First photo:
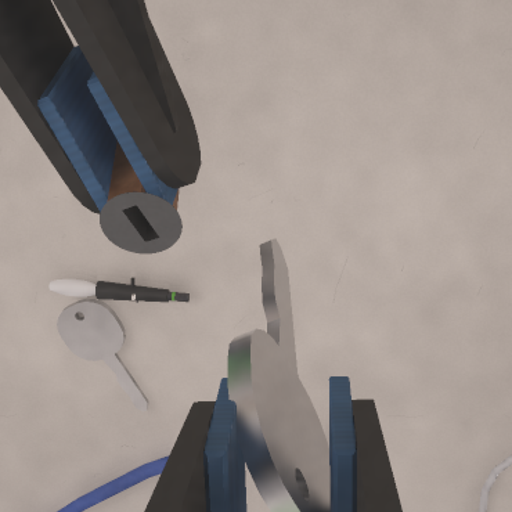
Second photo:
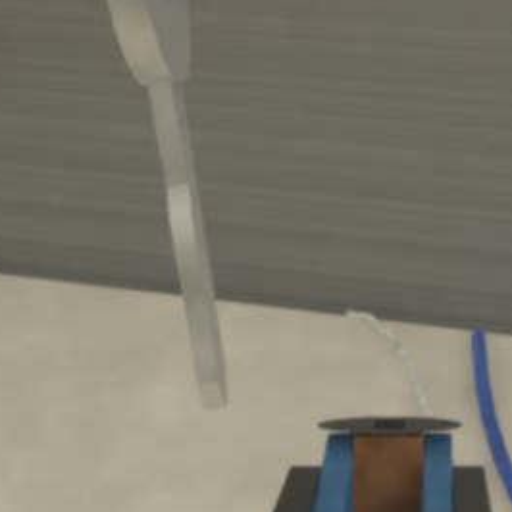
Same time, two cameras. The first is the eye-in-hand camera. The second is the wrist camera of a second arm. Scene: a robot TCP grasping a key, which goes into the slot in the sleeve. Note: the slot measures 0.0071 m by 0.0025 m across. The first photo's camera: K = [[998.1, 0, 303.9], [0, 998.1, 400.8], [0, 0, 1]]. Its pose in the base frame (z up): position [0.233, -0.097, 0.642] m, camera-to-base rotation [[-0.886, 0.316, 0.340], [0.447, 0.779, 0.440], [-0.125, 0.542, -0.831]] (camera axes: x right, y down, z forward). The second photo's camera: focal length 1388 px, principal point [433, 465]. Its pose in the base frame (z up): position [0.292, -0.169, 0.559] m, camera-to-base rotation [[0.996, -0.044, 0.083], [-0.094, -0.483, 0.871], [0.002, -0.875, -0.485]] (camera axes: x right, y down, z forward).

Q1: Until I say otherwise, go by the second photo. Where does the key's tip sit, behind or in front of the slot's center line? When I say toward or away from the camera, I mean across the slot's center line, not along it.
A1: behind
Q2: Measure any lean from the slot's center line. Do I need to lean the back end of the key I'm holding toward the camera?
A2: No.
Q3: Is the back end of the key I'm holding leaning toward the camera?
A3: Yes.
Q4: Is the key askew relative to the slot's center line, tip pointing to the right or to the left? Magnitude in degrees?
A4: 7.1 degrees right
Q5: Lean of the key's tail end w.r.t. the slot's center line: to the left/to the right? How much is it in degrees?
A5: 7.1 degrees left
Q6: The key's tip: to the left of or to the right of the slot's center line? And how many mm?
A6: 15.6 mm left
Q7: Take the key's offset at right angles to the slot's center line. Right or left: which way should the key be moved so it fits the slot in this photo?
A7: right
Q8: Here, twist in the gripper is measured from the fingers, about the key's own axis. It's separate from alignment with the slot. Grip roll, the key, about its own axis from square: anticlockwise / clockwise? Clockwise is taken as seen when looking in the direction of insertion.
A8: anticlockwise
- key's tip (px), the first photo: [272, 245]
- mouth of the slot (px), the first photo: [141, 223]
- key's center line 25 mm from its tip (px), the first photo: [280, 347]
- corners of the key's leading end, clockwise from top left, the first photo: [264, 242], [275, 238], [281, 247], [269, 252]
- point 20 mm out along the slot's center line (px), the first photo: [128, 320]
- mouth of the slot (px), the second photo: [389, 425]
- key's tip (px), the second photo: [216, 406]
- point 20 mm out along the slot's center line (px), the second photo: [388, 189]
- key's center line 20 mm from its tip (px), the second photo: [182, 194]
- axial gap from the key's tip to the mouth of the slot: 0.4 mm
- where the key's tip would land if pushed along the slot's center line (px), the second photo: [216, 410]
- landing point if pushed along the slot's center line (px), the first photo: [272, 243]
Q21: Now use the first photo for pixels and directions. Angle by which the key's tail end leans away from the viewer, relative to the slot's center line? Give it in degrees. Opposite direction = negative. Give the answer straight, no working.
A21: -9.8
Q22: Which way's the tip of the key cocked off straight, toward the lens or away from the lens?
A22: Away
